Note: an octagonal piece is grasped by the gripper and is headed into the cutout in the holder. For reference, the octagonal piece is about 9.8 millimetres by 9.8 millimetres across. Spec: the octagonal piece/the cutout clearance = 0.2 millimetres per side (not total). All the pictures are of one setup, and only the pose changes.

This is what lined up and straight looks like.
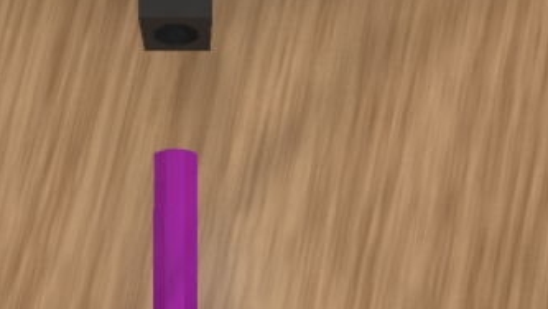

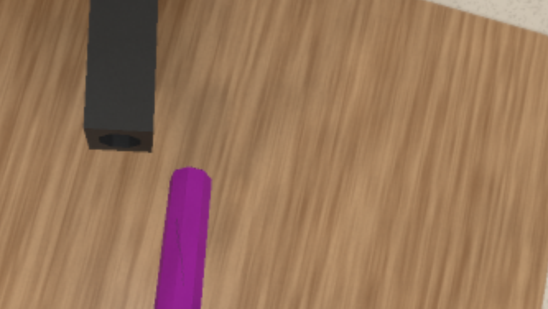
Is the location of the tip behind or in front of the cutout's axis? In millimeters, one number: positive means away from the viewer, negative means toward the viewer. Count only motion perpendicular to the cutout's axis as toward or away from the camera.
3
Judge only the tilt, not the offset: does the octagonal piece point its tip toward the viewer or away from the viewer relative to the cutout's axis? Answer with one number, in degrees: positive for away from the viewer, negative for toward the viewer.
21
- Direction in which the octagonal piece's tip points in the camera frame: [0.08, -0.88, 0.47]
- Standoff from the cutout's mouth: 8 mm

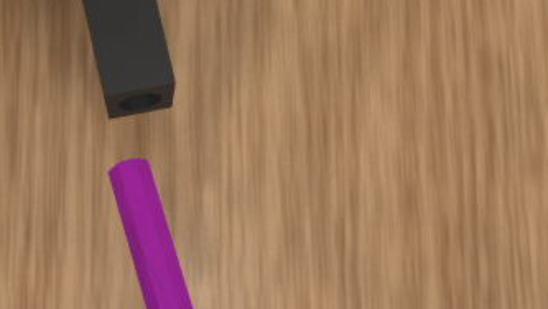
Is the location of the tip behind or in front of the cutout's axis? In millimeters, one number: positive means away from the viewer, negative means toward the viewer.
1
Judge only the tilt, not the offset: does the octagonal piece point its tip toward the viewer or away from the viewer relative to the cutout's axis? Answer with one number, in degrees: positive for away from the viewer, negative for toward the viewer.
10
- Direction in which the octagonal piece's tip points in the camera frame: [-0.29, -0.92, 0.25]
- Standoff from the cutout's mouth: 15 mm

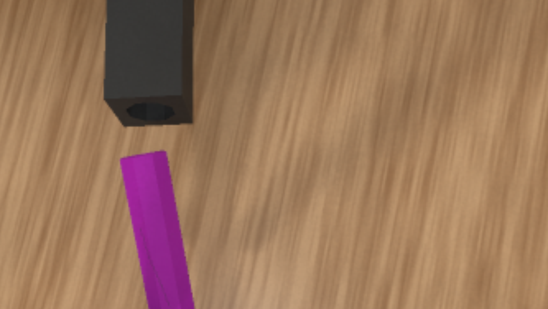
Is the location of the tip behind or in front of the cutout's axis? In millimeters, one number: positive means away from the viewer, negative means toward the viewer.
-2
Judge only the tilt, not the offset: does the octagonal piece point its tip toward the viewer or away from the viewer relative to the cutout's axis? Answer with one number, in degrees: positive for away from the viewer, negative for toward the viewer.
-17
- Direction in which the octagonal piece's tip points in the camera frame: [-0.17, -0.97, -0.16]
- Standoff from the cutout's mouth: 10 mm

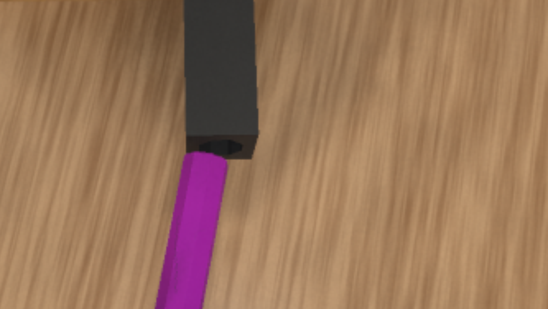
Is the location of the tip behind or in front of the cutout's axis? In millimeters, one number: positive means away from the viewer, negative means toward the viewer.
-3
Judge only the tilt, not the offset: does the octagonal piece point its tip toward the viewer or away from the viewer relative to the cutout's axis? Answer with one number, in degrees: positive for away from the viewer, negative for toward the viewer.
-1
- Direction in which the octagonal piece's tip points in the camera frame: [0.18, -0.97, 0.15]
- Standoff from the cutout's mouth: 3 mm

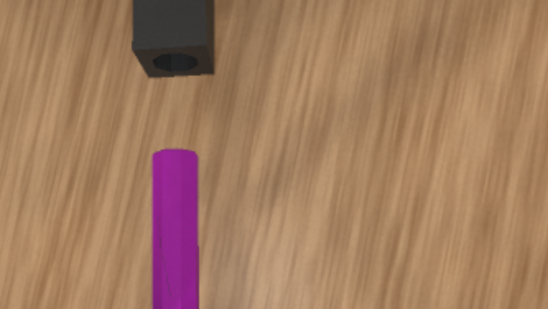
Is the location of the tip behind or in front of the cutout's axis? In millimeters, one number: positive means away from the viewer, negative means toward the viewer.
0
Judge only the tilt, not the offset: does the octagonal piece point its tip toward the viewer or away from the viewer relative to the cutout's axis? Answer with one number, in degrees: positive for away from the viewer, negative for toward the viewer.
0
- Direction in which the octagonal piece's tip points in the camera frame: [0.00, -1.00, 0.08]
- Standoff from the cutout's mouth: 21 mm

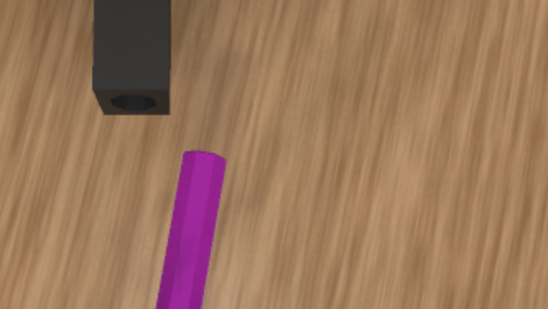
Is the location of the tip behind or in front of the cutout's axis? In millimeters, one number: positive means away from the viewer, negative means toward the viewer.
-1
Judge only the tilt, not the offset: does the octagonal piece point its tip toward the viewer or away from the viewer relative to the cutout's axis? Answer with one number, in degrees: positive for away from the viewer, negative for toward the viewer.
-1
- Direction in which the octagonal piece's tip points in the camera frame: [0.17, -0.98, 0.09]
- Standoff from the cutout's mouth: 13 mm
